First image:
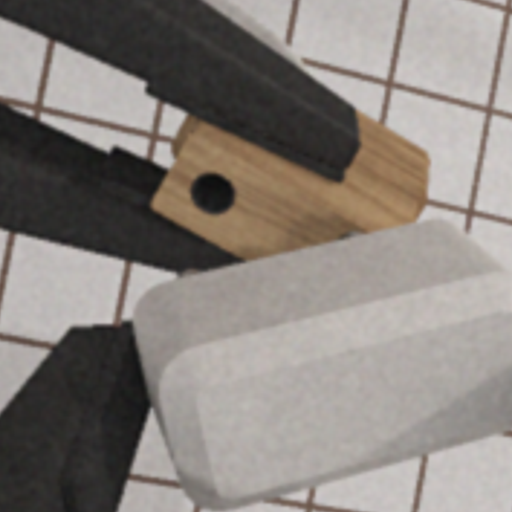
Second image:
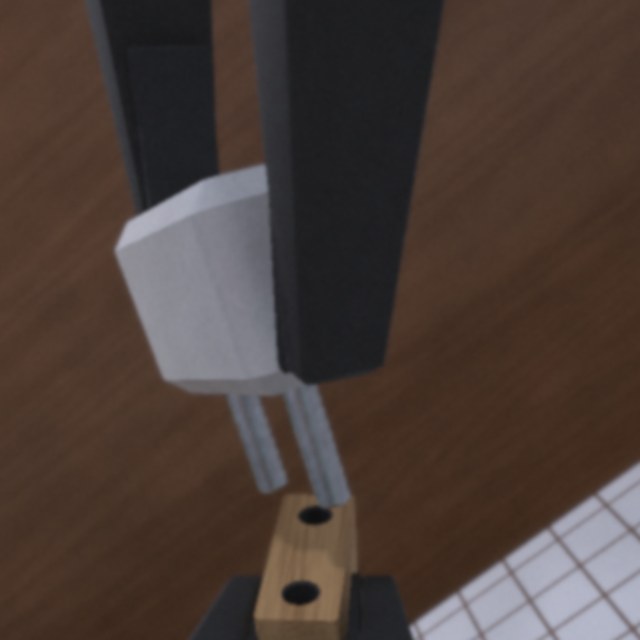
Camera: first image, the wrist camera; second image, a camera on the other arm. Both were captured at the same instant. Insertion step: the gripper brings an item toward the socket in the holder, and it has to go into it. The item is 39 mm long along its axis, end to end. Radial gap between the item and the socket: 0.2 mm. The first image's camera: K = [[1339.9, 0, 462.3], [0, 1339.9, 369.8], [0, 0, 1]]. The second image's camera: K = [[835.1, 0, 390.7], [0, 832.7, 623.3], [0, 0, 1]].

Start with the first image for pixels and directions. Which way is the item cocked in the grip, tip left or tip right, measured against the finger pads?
left

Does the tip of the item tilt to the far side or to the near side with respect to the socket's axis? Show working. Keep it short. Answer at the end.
Tip at [271, 266]
30 mm back along its center line: [342, 365]
If it were straight, that would be at [230, 399]
The difference has a component of 54.0 px to the near side
At about 8.86 px/mm, that's 54.0 / 8.86 = 6.1 mm
Its back end leans asin(6.1 / 30) = 12° that way, so its tip points to the far side
Final answer: far side

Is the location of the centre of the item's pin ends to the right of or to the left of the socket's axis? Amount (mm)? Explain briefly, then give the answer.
Tip at [271, 266], socket at [282, 232]
Gap along the axis ≈ 9.9 mm
Pushed straight in, it lands at [282, 232]
Its miss has a component of 0.1 px right
Scale that way ≈ 8.27 px/mm
Offset = 0.1 / 8.27 = 0.0 mm
Final answer: 0.0 mm

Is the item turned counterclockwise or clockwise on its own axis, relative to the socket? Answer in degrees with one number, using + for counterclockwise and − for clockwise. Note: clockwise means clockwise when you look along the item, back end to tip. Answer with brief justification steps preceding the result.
Across its tip, its midline runs from [173, 290] to [366, 244]
Matched to the socket, that would run from [181, 226] to [355, 304]
So it's rolled about 38° counterclockwise
Final answer: 38

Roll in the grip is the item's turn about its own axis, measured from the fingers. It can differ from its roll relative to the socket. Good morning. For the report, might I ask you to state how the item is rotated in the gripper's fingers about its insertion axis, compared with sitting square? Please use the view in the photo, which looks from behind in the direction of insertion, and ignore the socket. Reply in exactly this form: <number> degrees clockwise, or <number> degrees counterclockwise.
6 degrees counterclockwise

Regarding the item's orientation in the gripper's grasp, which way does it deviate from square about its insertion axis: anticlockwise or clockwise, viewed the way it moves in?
Anticlockwise

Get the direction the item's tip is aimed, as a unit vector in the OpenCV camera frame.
[-0.35, -0.38, 0.85]

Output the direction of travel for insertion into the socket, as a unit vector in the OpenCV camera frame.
[0.01, -0.50, 0.87]

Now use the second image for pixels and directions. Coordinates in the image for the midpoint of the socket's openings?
[308, 551]

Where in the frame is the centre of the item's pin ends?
[303, 495]

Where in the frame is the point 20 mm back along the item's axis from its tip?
[256, 352]

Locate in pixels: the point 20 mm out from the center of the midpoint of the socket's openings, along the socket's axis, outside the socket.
[297, 431]

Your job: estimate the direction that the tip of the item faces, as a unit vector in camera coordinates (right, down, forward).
[0.26, 0.87, 0.42]

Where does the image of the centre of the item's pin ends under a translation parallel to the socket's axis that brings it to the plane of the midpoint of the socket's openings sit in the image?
[308, 551]

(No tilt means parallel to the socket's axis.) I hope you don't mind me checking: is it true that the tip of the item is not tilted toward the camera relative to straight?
No

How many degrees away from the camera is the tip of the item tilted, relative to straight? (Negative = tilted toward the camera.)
-18°
